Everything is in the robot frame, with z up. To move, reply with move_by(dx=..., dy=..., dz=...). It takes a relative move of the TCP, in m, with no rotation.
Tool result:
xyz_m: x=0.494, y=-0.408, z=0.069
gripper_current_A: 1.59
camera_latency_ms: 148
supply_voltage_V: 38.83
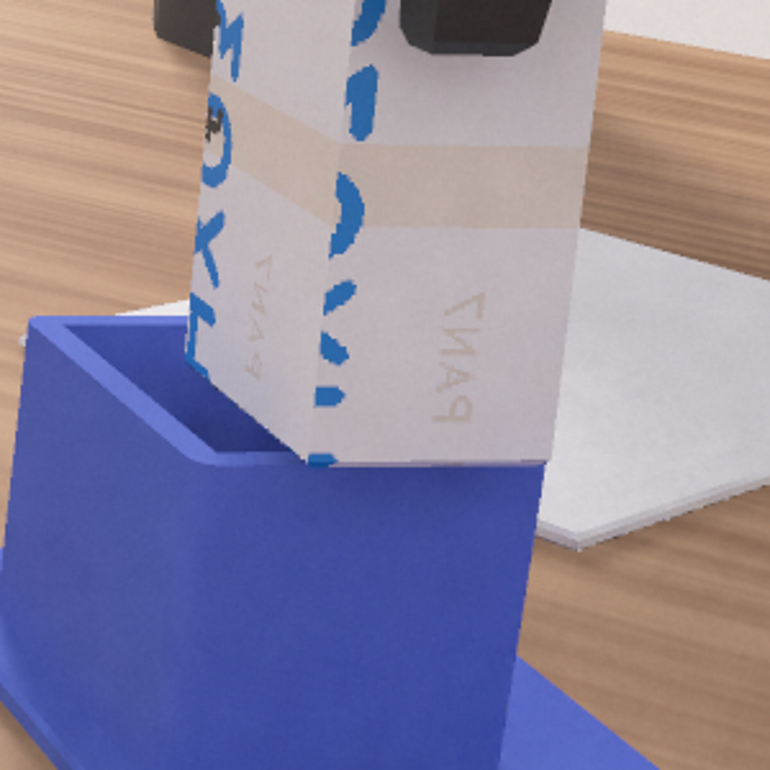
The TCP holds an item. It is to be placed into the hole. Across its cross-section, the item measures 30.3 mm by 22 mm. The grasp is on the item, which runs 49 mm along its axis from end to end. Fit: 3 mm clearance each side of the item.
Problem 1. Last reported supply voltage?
38.83 V
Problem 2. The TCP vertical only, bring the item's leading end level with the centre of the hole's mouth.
move_by(dx=0.000, dy=0.000, dz=-0.001)
